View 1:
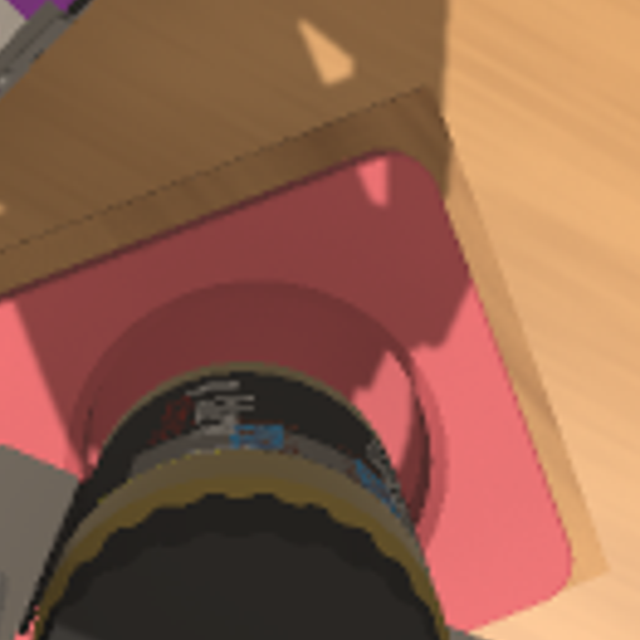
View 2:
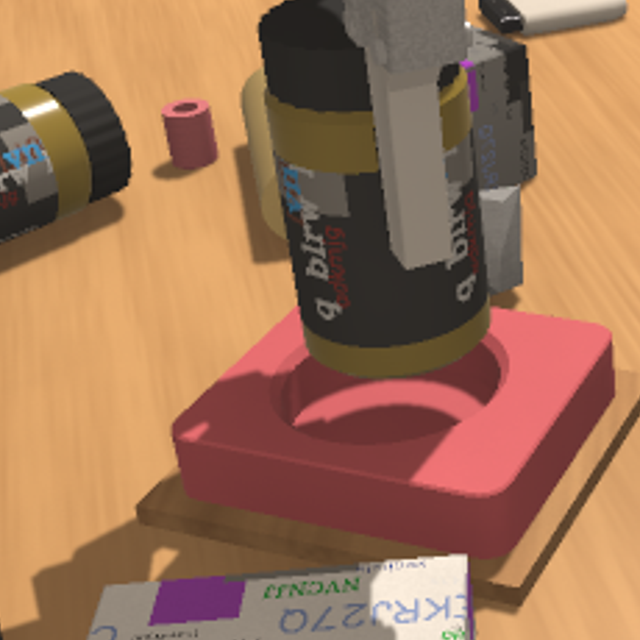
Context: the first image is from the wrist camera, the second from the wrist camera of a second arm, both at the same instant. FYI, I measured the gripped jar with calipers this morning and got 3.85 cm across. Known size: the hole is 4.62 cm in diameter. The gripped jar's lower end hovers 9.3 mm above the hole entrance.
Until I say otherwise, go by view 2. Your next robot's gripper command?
Move the gripped jar 3.0 mm left. Then guide it straight in.
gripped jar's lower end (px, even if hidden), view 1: [243, 508]
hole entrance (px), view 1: [256, 470]
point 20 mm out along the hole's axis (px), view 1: [256, 512]
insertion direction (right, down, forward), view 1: [0.04, -0.01, 1.00]
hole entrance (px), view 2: [390, 374]
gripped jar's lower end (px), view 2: [399, 334]
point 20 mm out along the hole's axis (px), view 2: [378, 292]
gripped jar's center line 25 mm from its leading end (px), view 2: [385, 227]
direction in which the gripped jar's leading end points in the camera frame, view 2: [0.03, 0.88, 0.48]
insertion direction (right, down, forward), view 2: [0.03, 0.88, 0.48]
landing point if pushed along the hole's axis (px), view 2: [404, 371]
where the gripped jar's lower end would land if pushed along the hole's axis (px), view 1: [244, 489]
